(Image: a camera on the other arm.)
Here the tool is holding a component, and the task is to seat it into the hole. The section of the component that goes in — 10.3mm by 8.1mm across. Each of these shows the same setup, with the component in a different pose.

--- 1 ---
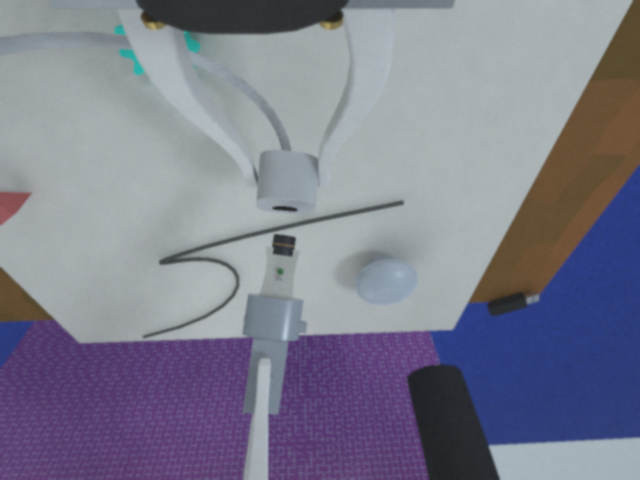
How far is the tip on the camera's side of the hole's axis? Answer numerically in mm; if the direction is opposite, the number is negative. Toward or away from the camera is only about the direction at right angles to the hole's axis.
4.5

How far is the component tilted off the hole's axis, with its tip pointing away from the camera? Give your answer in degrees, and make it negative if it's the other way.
-4.6

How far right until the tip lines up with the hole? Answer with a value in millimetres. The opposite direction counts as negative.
-0.8

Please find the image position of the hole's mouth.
(284, 209)

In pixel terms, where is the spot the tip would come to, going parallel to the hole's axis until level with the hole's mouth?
(286, 207)

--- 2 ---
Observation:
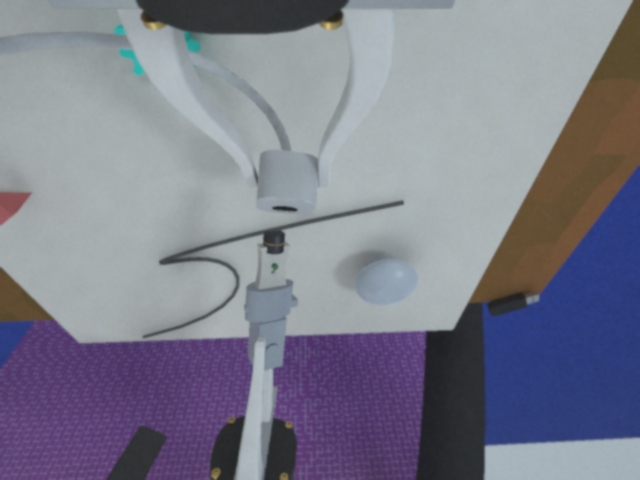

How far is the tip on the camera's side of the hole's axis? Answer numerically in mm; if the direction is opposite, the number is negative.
-2.7

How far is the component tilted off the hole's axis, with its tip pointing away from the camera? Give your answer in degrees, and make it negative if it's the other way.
-27.5

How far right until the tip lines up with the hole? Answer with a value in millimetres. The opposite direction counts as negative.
4.1

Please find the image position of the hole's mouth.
(284, 209)

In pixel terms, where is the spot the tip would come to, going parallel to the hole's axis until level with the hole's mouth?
(276, 209)

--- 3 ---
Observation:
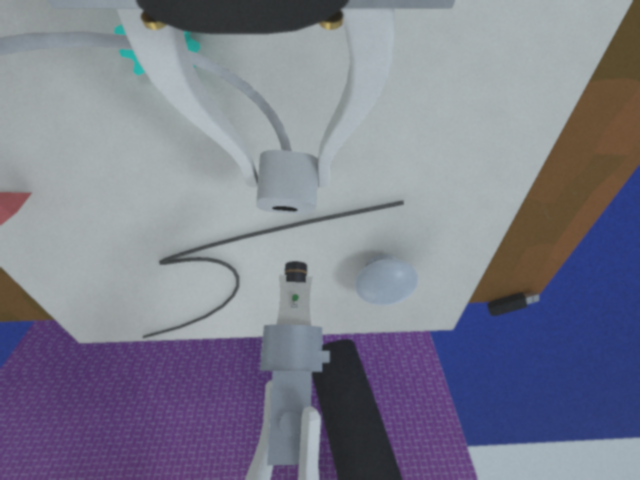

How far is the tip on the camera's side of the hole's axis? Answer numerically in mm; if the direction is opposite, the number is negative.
1.3

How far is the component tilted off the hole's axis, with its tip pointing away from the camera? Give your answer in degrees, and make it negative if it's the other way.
15.0

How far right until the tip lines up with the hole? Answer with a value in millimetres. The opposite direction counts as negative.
-6.8

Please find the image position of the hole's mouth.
(284, 209)

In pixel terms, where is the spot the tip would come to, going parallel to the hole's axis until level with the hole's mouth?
(299, 209)

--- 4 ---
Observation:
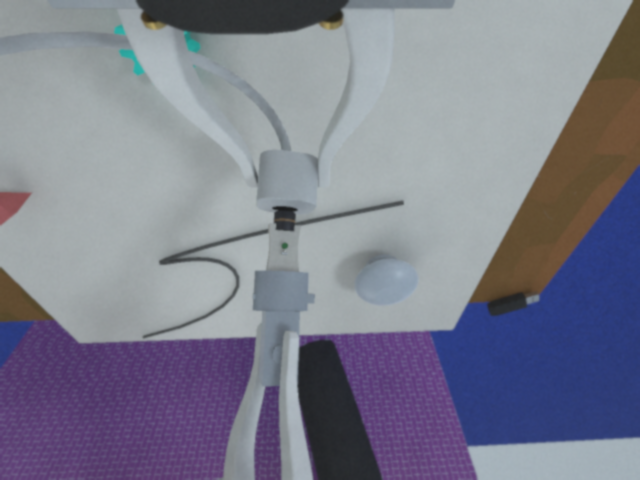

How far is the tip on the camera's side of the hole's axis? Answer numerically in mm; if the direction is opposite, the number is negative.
-0.6

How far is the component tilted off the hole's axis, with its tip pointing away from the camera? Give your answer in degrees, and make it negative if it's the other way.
1.0

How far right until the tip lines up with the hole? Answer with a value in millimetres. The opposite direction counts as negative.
-0.1

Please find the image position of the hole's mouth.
(284, 209)

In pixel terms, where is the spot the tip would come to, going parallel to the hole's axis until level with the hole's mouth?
(285, 209)
